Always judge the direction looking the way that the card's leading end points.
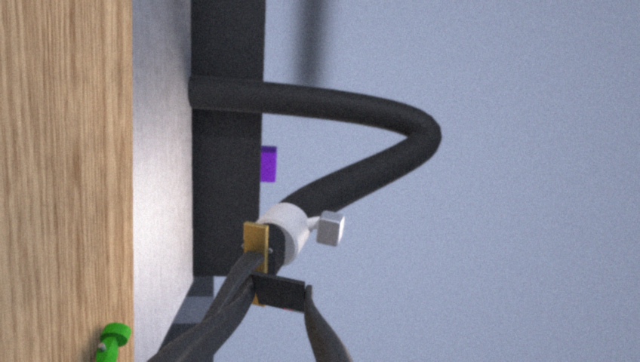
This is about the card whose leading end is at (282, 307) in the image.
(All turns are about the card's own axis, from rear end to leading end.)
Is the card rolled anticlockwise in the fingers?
no
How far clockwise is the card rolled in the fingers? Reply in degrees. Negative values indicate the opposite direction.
+11
